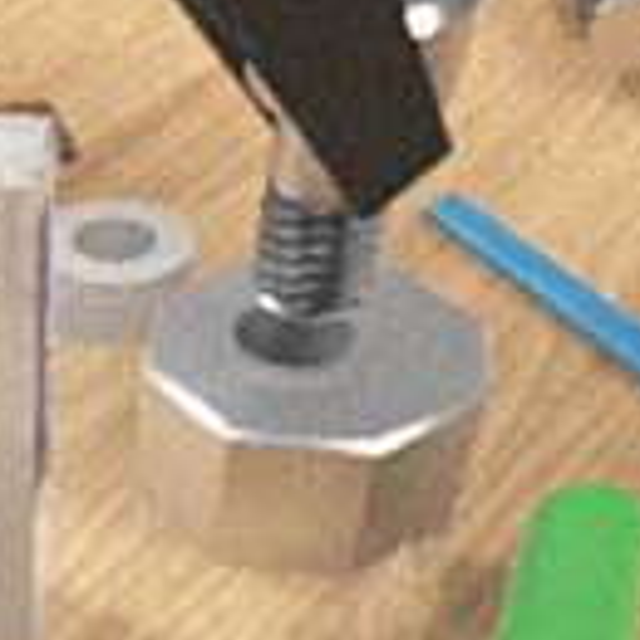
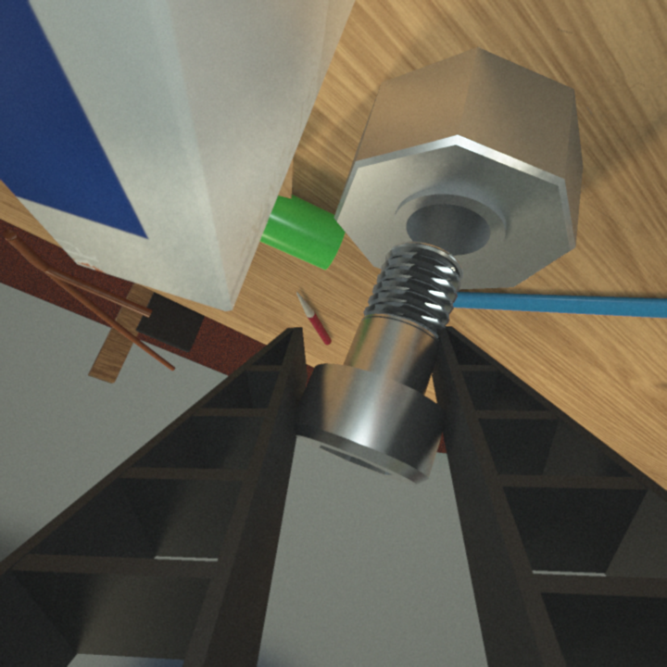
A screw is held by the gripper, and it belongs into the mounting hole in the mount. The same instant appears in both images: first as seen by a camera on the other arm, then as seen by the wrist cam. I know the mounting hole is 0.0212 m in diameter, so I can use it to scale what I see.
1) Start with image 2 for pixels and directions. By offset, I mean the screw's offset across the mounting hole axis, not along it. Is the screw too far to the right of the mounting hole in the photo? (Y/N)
N
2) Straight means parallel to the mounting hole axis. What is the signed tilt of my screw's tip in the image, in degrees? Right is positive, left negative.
5.9°
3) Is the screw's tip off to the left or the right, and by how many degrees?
The right, 5.9°
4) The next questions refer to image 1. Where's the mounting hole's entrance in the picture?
(295, 333)
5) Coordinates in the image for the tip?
(308, 287)
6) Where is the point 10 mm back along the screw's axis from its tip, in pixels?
(319, 232)
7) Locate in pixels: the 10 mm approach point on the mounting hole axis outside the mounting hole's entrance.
(303, 279)
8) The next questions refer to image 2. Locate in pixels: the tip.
(425, 264)
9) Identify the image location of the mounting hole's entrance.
(446, 231)
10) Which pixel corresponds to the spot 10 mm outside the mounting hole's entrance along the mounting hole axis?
(439, 264)
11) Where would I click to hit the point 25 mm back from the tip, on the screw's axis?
(392, 353)
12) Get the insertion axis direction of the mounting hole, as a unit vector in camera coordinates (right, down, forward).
[0.27, -0.90, 0.34]
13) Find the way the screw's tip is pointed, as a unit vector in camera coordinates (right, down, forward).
[0.37, -0.87, 0.32]
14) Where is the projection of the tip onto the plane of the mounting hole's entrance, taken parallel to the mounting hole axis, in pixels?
(433, 229)
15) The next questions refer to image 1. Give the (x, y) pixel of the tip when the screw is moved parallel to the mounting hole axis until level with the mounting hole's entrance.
(299, 345)
